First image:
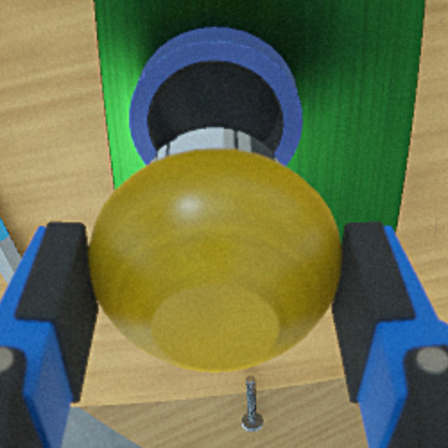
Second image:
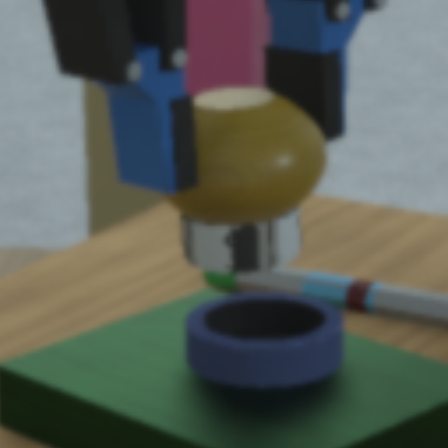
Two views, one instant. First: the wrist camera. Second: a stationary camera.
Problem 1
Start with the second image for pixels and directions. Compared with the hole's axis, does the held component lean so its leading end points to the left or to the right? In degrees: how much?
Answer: 2° right

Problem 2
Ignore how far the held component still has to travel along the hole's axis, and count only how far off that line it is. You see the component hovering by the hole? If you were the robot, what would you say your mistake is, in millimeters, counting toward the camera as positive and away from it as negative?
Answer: -5.1 mm

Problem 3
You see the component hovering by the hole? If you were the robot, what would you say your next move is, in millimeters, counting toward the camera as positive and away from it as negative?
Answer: +5.1 mm

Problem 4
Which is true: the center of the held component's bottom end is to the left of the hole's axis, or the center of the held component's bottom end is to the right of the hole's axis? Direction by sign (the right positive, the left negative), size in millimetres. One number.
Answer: -5.7
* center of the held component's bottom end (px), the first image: (215, 187)
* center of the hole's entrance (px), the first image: (215, 124)
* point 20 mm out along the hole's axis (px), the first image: (212, 165)
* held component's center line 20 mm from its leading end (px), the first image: (215, 243)
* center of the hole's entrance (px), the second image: (264, 318)
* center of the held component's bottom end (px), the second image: (242, 254)
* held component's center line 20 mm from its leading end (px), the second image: (238, 183)
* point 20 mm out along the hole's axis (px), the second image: (263, 248)
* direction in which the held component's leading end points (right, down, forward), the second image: [0.09, 0.93, 0.36]
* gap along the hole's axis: 16.7 mm
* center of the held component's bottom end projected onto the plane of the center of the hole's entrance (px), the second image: (243, 312)
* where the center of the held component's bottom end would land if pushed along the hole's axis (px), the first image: (217, 152)
